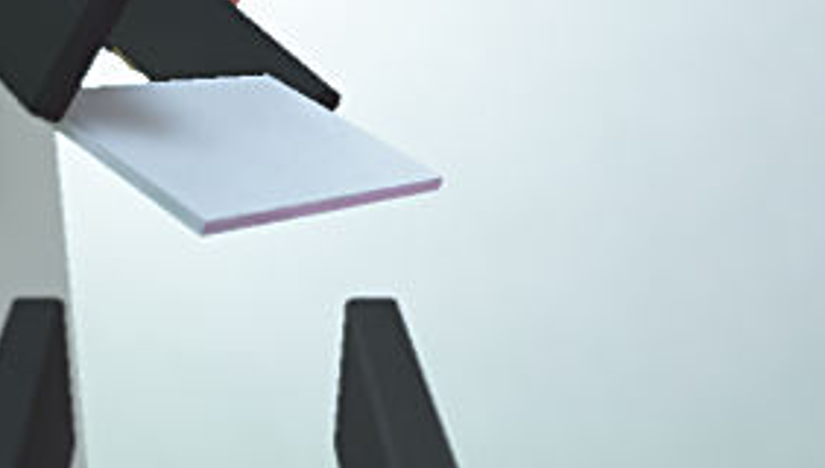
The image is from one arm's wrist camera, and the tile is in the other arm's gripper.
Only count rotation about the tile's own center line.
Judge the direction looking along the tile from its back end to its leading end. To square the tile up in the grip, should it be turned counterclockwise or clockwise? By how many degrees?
19° counterclockwise
